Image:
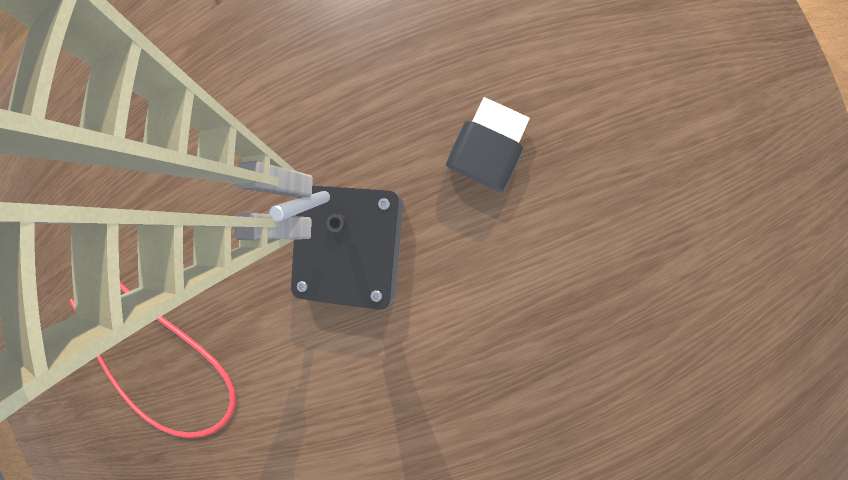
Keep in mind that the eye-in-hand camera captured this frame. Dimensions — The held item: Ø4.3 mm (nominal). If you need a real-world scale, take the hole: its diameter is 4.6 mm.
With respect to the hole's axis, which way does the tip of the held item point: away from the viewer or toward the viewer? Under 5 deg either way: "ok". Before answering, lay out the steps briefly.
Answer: Tip at (324, 196)
30 mm back along its center line: (292, 207)
If it were straight, that would be at (290, 187)
The difference has a component of 5.1 px toward the viewer
At about 3.05 px/mm, that's 5.1 / 3.05 = 1.7 mm
Its back end leans asin(1.7 / 30) = 3° that way, so its tip points away from the viewer
Answer: ok

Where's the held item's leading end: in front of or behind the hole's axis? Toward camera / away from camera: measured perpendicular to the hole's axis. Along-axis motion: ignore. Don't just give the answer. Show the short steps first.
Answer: Tip at (324, 196), hole at (334, 223)
Gap along the axis ≈ 10.5 mm
Pushed straight in, it lands at (333, 199)
Its miss has a component of 5.6 px away from the viewer
Scale that way ≈ 2.4 px/mm
Offset = 5.6 / 2.4 = 2.3 mm
Answer: behind
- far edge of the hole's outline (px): (329, 222)
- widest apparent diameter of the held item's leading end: 12 px
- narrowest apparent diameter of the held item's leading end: 11 px
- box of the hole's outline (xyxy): [329, 217, 340, 228]
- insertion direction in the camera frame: [0.07, -0.01, 1.00]
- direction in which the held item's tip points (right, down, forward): [0.05, -0.21, 0.98]
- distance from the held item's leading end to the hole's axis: 9.4 mm
